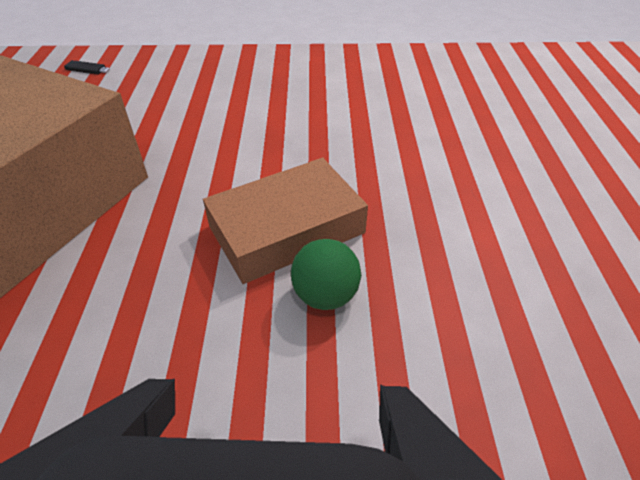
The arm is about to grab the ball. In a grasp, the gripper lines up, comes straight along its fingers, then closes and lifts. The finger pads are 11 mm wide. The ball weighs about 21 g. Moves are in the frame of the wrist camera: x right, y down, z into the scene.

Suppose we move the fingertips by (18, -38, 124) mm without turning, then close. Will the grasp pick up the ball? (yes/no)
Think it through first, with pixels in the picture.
Open fingertips: (273, 256) and (383, 259)
Their height above the table: 30 mm
Way in: clear.
The fingers overlap it by 17 mm from their tips.
Width at the pads: 38 mm
Once gripped, the pads press on it about 10° from head-on.
Weight: about 21 g
Center of mass: (326, 274)
The pads can hold that.
Answer: yes
